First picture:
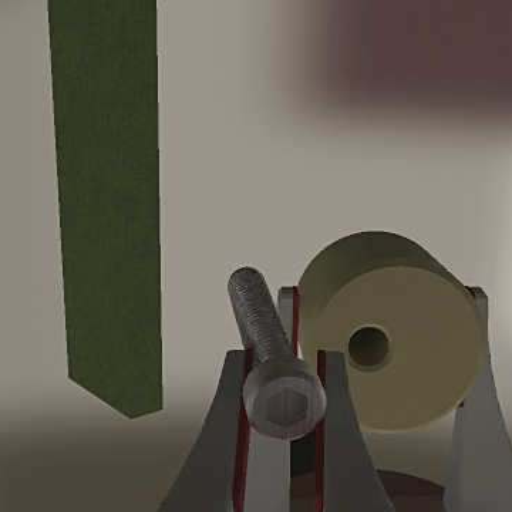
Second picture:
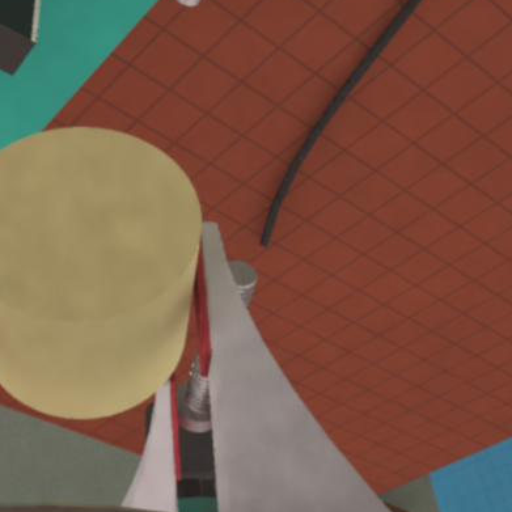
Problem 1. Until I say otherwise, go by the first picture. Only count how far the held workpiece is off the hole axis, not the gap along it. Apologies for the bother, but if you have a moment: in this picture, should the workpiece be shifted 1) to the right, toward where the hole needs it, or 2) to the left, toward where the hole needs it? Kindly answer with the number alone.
1

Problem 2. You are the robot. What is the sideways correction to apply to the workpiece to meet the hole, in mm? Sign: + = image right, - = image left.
+21 mm

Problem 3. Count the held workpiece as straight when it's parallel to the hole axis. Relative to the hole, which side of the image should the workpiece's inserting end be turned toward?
Right

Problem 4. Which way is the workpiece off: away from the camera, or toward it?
toward

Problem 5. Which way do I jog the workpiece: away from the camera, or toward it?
away

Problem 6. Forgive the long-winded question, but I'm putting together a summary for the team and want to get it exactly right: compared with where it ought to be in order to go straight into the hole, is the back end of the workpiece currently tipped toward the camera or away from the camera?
Away

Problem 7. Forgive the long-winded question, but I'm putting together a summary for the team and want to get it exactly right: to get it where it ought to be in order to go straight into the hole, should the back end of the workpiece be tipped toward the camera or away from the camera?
Toward

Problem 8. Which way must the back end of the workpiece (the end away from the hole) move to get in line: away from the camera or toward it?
Toward it
